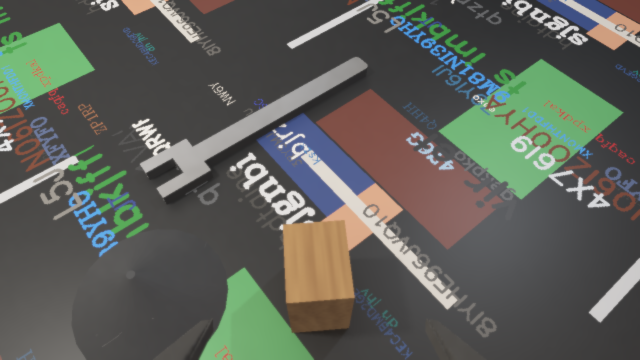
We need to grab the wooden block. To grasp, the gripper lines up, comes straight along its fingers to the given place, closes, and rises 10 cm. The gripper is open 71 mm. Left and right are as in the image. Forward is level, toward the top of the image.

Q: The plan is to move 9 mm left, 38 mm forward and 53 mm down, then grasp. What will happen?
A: It's held firmly, and lifts cleanly.

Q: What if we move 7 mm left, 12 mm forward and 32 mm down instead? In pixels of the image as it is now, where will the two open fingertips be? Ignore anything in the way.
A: (215, 317) and (390, 317)

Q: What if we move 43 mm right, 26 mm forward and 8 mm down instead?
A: (340, 261) and (526, 261)

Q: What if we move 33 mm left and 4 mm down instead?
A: (118, 328) and (326, 328)
